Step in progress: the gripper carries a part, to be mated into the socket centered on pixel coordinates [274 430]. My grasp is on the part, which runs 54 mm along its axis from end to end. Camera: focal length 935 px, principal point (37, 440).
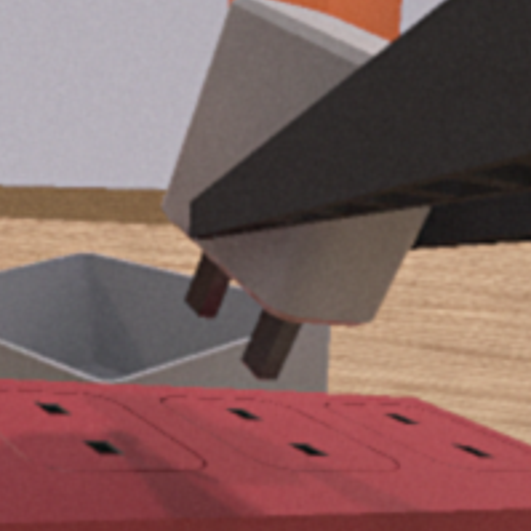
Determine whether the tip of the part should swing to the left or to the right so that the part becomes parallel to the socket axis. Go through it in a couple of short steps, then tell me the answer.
Tip at (226, 340)
50 mm back along its center line: (342, 61)
If it were straight, that would be at (292, 50)
The difference has a component of 52.4 px to the right
At about 6.34 px/mm, that's 52.4 / 6.34 = 8.3 mm
Its tail end leans asin(8.3 / 50) = 10° that way, so its tip points to the left
Answer: right
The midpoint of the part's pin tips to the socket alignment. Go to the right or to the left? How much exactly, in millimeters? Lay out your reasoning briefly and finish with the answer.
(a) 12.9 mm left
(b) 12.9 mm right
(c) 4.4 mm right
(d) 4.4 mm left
Tip at (226, 340), socket at (274, 430)
Gap along the axis ≈ 20.3 mm
Pushed straight in, it lands at (203, 443)
Its miss has a component of 65.9 px to the left
Scale that way ≈ 5.12 px/mm
Offset = 65.9 / 5.12 = 12.9 mm
Answer: b
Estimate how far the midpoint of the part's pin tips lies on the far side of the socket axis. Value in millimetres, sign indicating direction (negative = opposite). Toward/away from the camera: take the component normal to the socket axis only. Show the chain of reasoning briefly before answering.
Tip at (226, 340), socket at (274, 430)
Gap along the axis ≈ 20.3 mm
Pushed straight in, it lands at (203, 443)
Its miss has a component of 28.3 px nearer to the camera
Scale that way ≈ 1.33 px/mm
Offset = 28.3 / 1.33 = 21.3 mm
Answer: -21.3
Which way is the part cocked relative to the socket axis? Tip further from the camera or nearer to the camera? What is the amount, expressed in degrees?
13° further
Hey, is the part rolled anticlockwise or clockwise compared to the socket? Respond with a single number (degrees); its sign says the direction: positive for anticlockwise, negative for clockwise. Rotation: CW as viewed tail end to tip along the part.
0
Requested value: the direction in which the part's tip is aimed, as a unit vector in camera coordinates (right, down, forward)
[-0.25, 0.81, 0.53]
